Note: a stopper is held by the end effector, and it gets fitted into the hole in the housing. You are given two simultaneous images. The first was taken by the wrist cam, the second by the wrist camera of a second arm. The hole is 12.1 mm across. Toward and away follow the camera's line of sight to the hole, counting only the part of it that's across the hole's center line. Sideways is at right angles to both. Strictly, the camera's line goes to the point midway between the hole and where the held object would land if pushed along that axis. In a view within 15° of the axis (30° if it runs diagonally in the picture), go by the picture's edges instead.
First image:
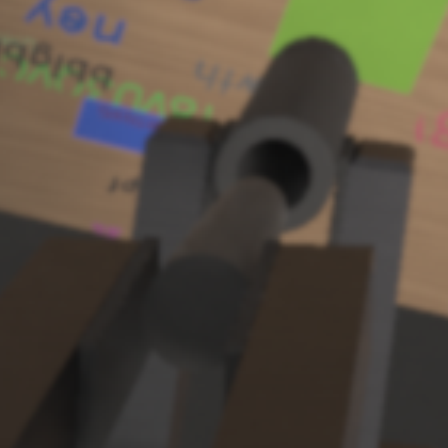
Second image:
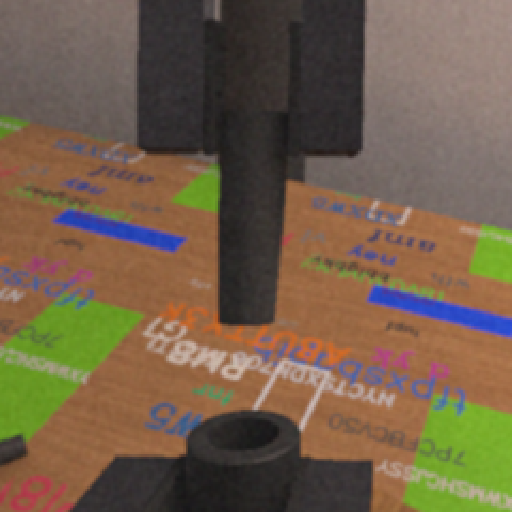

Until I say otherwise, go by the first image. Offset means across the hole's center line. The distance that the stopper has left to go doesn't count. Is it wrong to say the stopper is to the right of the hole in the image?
Yes
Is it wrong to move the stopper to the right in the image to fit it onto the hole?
No
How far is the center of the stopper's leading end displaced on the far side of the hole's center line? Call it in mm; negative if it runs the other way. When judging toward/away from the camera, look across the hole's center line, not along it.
-2.0
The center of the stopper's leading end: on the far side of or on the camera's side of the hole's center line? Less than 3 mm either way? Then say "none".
none
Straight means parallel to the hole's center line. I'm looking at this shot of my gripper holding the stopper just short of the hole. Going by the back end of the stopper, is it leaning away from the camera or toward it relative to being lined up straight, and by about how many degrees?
Toward the camera, 7.8°
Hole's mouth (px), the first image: (273, 175)
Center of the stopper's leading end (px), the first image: (251, 213)
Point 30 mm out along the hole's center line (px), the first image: (235, 267)
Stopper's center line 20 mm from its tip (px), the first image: (225, 261)
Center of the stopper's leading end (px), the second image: (246, 321)
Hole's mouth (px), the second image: (244, 433)
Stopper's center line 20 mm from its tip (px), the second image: (251, 204)
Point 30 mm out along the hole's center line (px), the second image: (246, 258)
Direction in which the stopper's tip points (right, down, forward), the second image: [-0.03, 1.00, -0.09]
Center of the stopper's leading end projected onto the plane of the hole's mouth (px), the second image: (244, 427)
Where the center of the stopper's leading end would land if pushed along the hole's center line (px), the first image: (273, 162)
